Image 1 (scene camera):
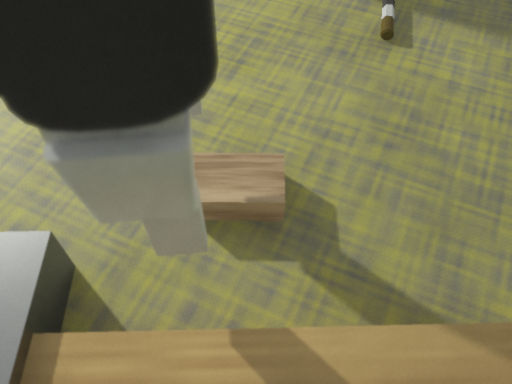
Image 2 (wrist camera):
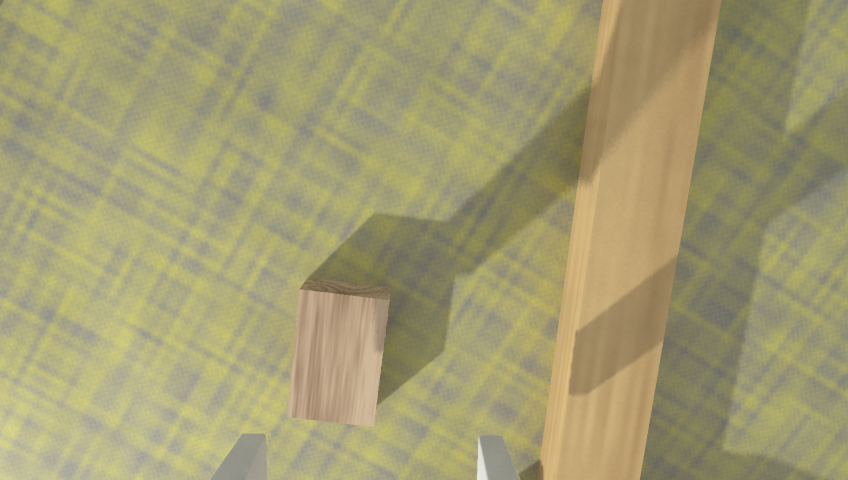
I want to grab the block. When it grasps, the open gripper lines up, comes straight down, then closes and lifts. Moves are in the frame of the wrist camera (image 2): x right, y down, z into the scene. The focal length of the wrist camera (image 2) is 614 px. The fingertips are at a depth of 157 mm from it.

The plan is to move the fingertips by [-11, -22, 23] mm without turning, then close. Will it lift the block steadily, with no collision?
Yes

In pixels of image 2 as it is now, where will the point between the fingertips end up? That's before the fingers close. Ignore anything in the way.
[341, 358]

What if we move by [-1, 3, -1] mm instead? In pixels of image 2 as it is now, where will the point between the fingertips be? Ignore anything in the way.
[368, 476]

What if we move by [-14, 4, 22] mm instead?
[329, 450]

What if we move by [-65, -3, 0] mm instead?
[118, 451]

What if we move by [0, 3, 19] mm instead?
[378, 449]
